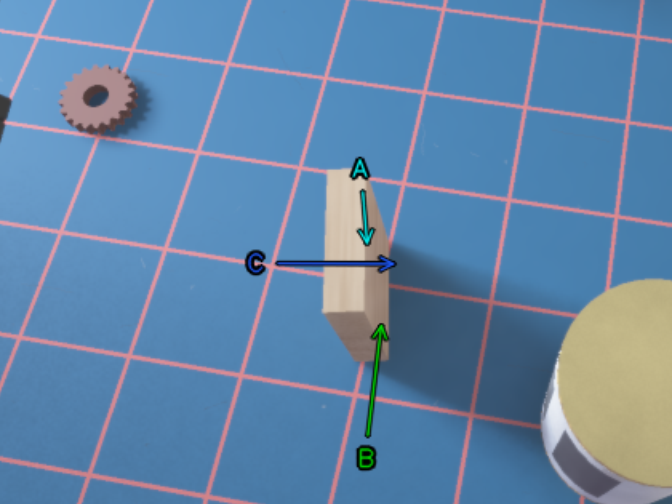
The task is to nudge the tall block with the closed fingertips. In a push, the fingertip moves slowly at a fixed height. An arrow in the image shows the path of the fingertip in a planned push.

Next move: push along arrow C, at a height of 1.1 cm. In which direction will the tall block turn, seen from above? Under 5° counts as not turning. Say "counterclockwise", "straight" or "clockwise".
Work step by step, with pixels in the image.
The push goes from (277, 263) to (393, 263).
In the image, it goes mostly right.
The center of mass is at (360, 271). Projected to the push's height, it's at (369, 292).
The push's line passes above the center of mass.
Pushing right, above the center of mass, turns it clockwise.
Answer: clockwise
